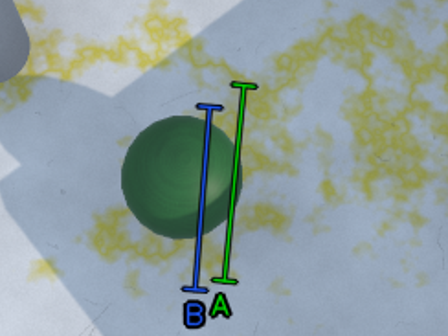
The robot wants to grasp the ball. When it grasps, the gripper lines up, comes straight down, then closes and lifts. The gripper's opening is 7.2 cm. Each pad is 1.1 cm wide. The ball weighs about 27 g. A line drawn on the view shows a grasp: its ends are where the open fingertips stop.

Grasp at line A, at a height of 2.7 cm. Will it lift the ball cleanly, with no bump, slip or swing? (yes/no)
no
